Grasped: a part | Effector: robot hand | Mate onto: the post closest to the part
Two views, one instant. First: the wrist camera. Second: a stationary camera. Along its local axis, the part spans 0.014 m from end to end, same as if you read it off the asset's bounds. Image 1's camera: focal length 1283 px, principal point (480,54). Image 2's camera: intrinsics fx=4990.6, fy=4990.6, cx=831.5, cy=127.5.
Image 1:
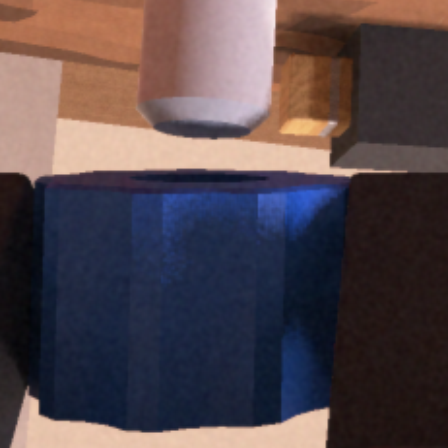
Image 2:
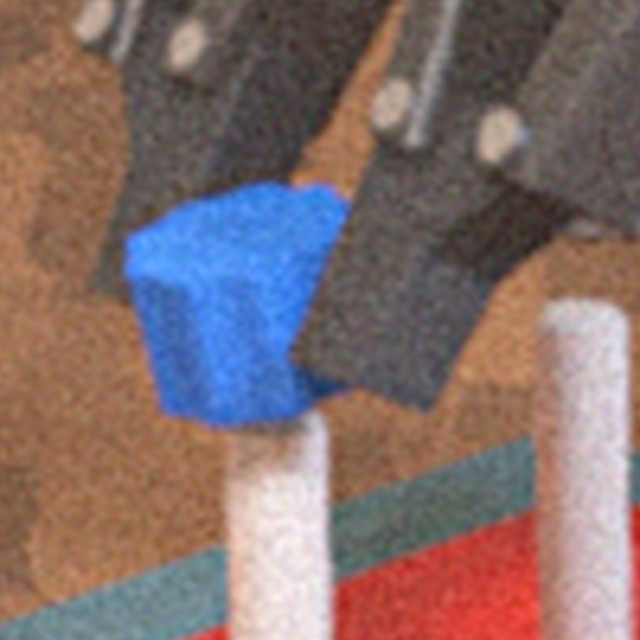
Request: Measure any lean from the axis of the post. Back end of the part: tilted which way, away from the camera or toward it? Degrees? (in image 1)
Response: Away from the camera, 13°
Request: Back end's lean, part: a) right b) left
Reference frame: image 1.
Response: a
